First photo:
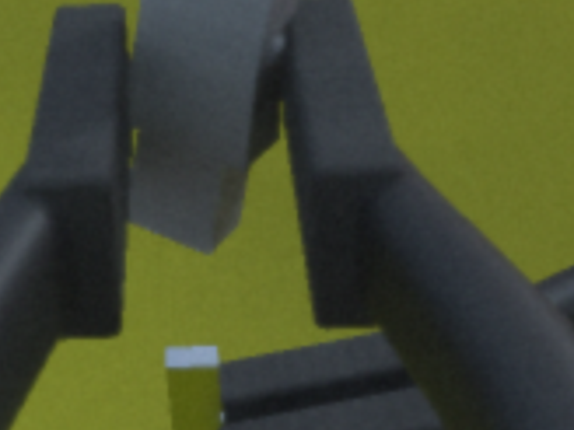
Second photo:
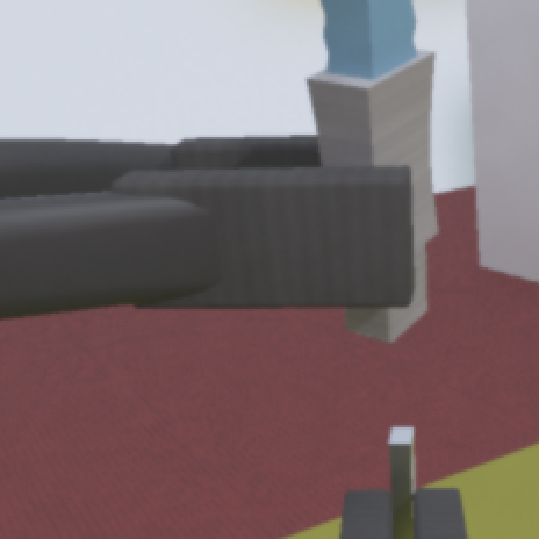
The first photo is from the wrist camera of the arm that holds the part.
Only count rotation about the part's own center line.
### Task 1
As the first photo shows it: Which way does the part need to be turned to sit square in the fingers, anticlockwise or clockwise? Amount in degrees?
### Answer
28° anticlockwise

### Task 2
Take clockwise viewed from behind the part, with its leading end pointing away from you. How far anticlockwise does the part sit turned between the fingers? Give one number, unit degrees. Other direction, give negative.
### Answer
-28

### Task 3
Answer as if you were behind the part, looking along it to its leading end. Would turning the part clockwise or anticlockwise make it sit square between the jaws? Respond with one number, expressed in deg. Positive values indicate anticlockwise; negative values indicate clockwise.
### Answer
28

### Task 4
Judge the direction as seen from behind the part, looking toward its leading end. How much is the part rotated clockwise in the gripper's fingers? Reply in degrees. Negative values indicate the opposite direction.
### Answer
28
